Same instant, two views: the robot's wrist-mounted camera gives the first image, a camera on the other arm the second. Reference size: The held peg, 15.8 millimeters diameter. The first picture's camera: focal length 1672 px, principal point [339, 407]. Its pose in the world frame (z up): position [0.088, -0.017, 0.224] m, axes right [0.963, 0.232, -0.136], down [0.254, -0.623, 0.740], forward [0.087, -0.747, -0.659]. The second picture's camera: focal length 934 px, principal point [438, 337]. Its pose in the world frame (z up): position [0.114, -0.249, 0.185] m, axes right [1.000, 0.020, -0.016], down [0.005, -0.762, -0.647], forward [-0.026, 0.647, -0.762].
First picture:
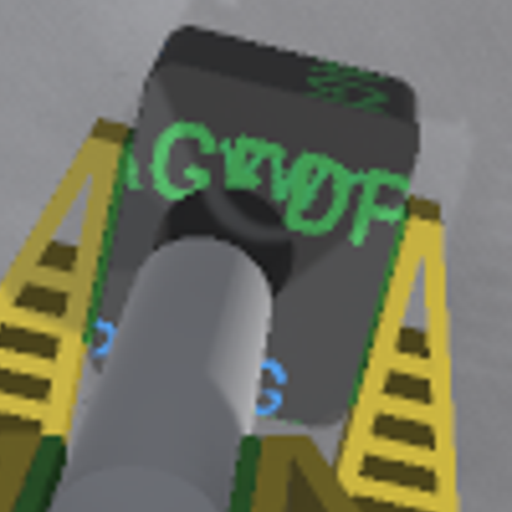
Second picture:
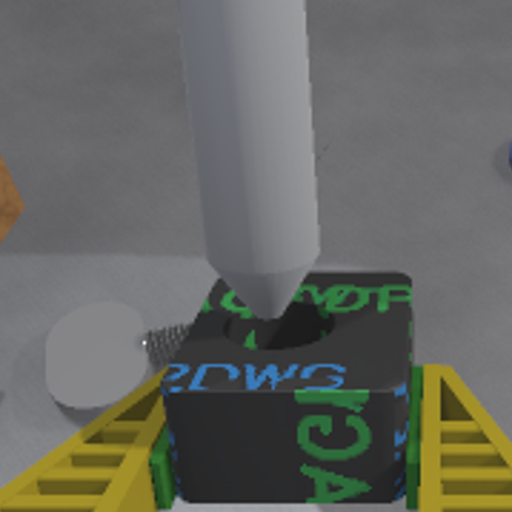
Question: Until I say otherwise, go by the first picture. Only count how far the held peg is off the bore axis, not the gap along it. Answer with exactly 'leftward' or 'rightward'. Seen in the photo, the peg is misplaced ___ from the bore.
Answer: leftward
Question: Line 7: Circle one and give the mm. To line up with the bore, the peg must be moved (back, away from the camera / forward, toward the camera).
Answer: Forward, toward the camera, 1.9 mm
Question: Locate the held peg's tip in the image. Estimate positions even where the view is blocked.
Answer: [209, 273]
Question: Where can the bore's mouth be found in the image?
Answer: [224, 252]
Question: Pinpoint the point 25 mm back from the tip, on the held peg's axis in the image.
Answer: [186, 359]
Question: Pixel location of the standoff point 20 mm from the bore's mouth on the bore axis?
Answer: [207, 317]
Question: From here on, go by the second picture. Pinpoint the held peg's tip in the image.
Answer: [268, 313]
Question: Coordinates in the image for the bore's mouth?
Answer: [279, 324]
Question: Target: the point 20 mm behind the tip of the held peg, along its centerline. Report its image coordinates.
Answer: [257, 181]
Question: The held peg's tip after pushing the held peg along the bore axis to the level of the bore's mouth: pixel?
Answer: [270, 330]
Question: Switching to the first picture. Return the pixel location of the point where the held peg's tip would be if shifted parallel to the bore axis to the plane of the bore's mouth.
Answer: [211, 264]
